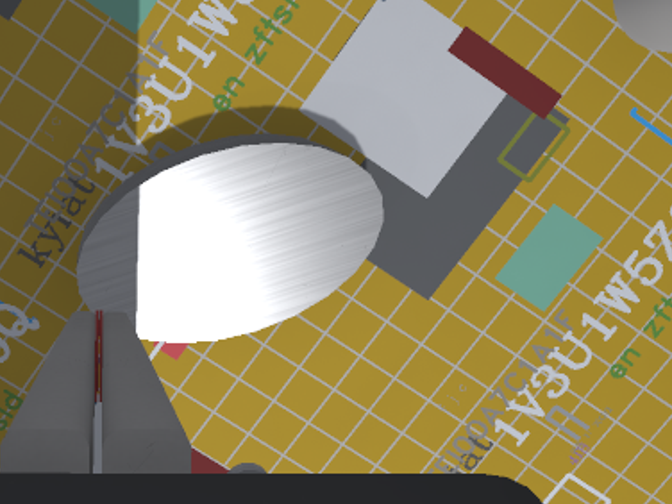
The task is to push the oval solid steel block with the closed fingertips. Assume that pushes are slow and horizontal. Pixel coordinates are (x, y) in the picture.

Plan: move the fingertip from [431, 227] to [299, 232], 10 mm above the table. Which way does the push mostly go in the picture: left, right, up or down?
left

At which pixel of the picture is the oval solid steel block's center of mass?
[223, 236]

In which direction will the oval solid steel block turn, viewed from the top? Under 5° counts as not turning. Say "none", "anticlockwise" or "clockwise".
none
